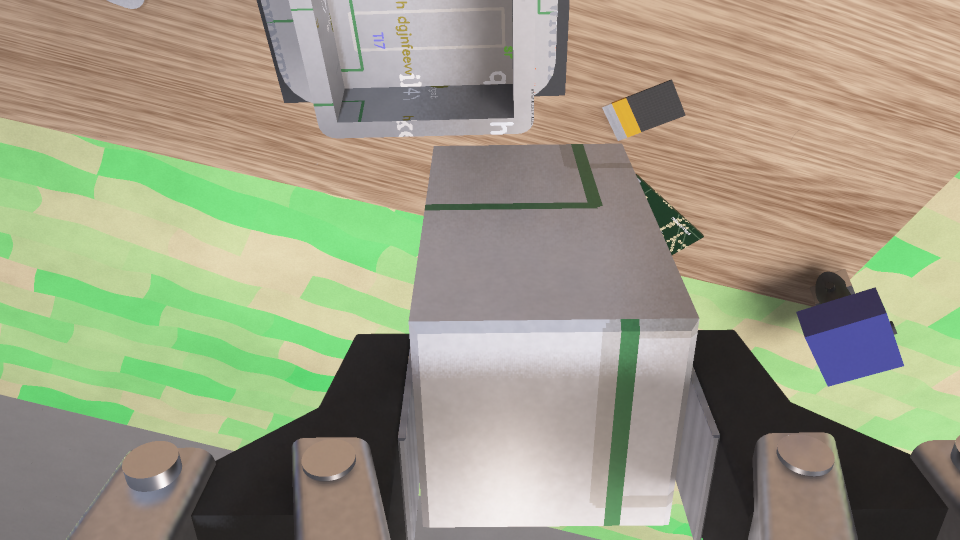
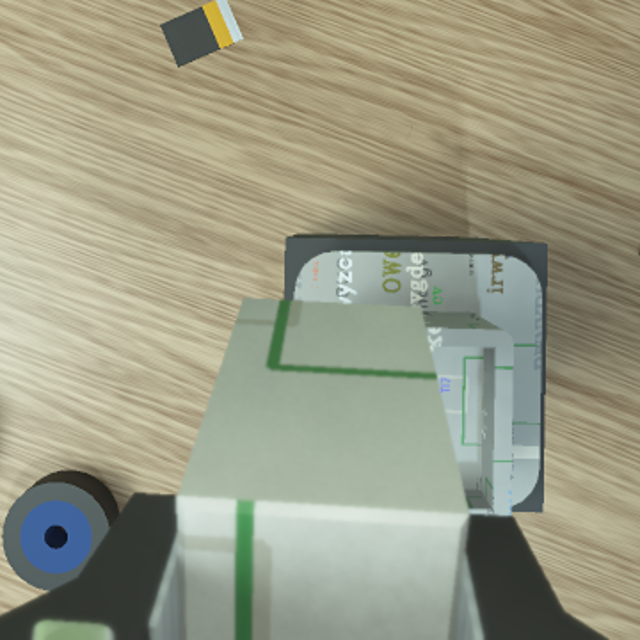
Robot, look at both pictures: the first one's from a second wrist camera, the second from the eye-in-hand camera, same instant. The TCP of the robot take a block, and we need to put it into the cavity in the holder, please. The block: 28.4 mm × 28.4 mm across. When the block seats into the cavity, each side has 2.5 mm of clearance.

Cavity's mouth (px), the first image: (416, 41)
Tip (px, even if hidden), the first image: (526, 226)
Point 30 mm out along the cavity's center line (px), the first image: (403, 152)
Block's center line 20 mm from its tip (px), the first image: (533, 290)
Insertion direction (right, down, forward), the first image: [0.01, -0.74, 0.67]
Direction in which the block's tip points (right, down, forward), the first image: [0.00, -0.49, 0.87]
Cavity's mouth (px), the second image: (413, 426)
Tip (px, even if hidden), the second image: (328, 378)
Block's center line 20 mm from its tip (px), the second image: (324, 450)
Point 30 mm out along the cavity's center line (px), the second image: (435, 476)
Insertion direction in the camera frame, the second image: [0.02, 0.02, 1.00]
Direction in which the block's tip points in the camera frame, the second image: [0.05, -0.29, 0.95]
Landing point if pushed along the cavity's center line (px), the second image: (327, 348)
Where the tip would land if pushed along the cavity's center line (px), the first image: (521, 113)

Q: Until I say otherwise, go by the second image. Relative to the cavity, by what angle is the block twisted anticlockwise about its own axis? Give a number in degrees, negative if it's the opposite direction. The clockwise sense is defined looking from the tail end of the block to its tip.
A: -1

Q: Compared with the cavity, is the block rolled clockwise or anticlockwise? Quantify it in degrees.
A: 1 degree clockwise

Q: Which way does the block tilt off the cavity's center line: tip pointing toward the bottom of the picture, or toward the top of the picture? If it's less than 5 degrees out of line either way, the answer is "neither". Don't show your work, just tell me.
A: Up

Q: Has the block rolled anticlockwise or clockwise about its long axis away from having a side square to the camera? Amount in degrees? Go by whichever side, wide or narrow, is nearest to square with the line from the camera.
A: 0 degrees

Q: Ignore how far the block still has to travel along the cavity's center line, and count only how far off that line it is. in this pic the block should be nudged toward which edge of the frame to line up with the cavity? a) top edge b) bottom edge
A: b

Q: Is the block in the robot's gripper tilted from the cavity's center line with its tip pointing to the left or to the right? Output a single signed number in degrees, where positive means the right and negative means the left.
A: 2

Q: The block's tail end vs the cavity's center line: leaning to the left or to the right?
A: Left

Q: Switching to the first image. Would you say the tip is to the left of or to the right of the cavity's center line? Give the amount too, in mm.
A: 19.3 mm right

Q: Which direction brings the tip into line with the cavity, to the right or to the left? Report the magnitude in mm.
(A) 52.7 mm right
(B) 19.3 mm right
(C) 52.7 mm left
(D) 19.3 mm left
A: D

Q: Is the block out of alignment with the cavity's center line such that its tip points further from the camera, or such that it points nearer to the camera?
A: Further
